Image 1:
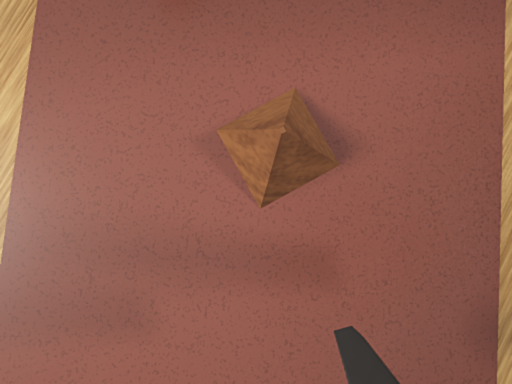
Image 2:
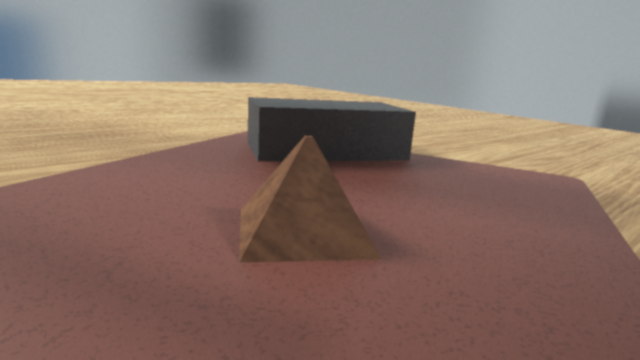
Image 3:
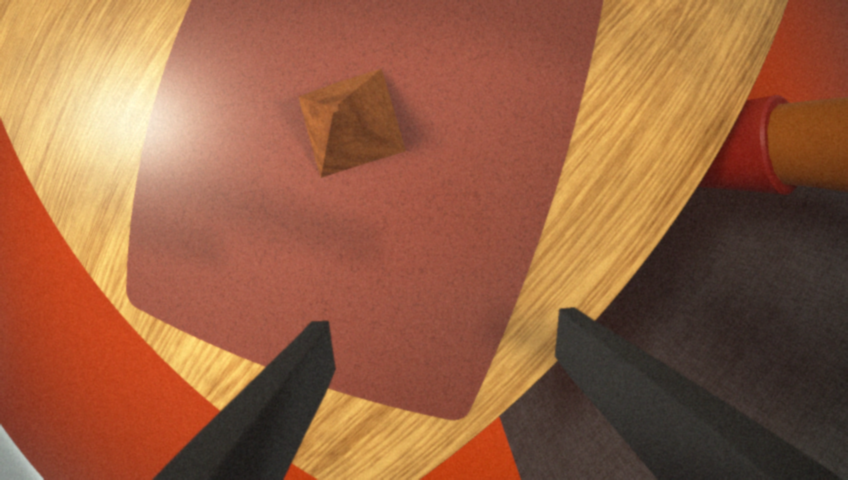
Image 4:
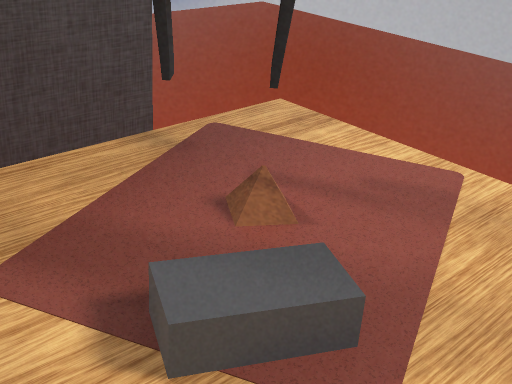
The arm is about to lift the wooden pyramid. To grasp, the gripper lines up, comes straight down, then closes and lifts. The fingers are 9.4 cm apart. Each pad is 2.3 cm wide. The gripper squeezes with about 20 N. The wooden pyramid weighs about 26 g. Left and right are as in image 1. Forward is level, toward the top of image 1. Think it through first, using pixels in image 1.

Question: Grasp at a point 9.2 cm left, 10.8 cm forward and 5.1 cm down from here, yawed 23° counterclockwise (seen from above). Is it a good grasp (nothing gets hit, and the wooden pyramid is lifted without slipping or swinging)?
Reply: Open fingertips: [172, 149] and [312, 42]
Their height above the table: 3.1 cm
Way in: clear.
Between the pads: nothing. They close 0.9 cm to the side of it.
Answer: No.
